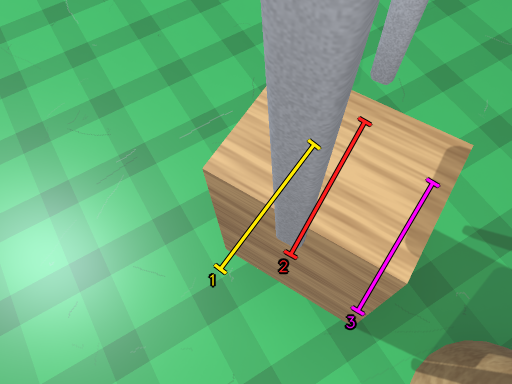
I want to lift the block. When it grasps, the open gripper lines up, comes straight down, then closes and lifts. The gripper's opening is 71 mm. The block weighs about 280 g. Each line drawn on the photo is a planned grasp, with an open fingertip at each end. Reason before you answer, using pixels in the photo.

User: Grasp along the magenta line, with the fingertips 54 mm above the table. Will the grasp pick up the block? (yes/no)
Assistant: Open fingertips: (357, 310) and (432, 182)
Way in: clear.
The fingers overlap it by 41 mm from their tips.
Width at the pads: 60 mm
Once gripped, the pads press on it head-on.
Weight: about 280 g
Center of mass: (323, 208), 39 mm horizontally from the middle of where it's gripped
The pads can hold that.
Answer: yes
